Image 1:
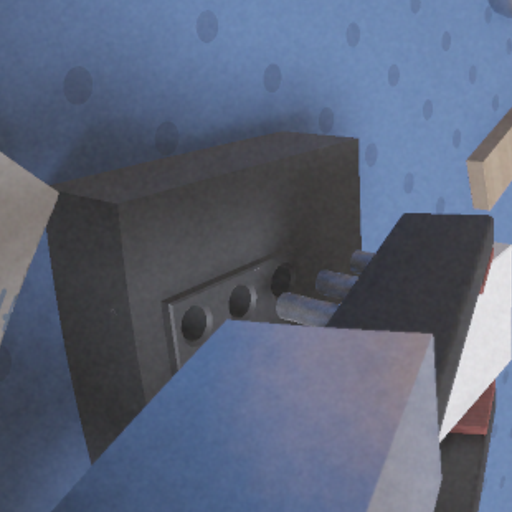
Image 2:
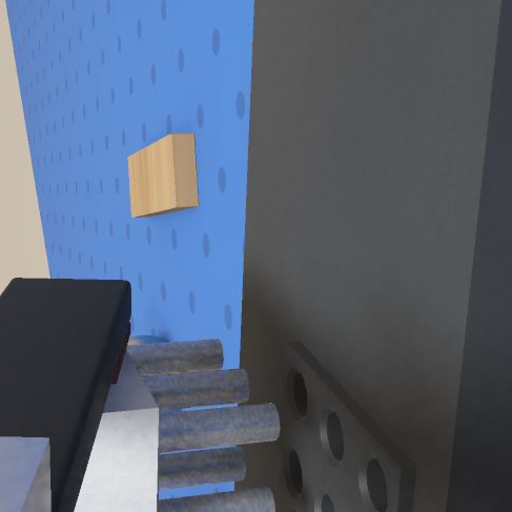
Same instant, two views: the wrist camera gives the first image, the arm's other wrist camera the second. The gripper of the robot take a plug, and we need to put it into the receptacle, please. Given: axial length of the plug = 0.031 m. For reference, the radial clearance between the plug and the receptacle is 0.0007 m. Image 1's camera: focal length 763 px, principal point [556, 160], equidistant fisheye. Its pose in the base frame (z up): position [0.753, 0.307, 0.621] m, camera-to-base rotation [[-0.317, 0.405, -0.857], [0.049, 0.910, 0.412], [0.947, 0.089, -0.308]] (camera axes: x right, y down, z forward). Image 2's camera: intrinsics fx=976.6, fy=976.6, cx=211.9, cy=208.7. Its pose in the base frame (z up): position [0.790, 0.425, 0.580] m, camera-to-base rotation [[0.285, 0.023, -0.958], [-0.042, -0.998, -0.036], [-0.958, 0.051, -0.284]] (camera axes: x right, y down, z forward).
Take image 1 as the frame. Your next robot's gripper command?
Twist the plug 3 degrees clockwise, as seen from its rear end. Move the plug 0.0077 m down in the image and 0.0142 m closer to the camera. Then guide it straight in.
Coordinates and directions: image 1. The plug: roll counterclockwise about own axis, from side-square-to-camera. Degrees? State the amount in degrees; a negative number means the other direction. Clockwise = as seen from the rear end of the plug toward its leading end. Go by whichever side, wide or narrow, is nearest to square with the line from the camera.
30
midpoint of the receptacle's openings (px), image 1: [246, 333]
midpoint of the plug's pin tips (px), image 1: [324, 310]
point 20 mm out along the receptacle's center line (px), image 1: [336, 357]
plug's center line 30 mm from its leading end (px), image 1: [465, 342]
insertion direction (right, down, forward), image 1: [-0.95, -0.09, 0.31]
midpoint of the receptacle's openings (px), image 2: [328, 478]
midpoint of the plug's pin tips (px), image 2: [242, 424]
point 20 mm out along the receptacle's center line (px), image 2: [178, 498]
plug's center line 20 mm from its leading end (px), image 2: [103, 438]
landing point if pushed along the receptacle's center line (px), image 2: [284, 419]
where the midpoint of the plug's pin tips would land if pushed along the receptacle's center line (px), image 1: [298, 304]
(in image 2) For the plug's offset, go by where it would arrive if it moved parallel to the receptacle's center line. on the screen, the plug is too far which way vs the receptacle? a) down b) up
b
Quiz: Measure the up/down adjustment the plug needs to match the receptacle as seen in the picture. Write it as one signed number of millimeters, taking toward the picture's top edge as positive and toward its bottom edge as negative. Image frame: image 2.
-8.4 mm
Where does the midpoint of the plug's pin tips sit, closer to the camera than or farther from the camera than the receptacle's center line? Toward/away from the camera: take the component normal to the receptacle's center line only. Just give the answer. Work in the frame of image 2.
farther
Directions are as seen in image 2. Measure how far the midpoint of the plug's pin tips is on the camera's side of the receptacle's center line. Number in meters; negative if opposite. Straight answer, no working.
-0.0138
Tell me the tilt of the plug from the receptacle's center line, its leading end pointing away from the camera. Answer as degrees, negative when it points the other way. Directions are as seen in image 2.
0
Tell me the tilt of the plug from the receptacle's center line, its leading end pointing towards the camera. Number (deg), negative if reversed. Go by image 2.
0
